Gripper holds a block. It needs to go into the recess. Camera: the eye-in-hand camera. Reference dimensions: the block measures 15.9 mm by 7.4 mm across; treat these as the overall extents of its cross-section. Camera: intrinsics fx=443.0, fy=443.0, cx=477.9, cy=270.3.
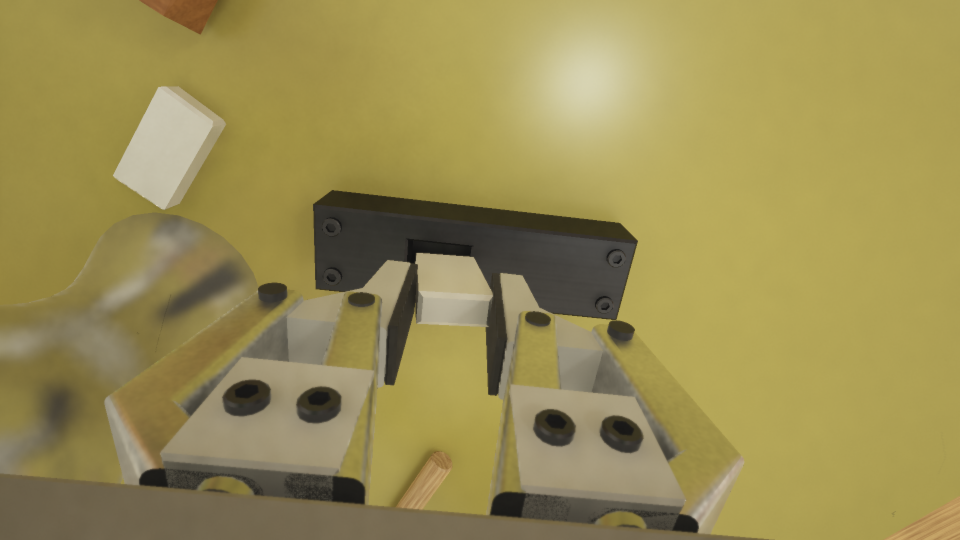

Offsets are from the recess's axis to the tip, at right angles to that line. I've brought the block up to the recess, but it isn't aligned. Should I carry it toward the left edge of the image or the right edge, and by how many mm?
The left edge, 1.9 mm

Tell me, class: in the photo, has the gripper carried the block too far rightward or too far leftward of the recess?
It has carried it too far rightward.

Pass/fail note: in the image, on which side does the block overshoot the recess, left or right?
Right

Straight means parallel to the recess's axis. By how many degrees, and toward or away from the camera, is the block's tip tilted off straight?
8 degrees, away from the camera.

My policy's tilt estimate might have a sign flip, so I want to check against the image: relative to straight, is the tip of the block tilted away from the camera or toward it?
The tip is tilted away from the camera.

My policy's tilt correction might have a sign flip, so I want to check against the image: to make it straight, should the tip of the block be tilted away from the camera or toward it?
The tip should be tilted toward the camera.

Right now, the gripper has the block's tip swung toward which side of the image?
Left
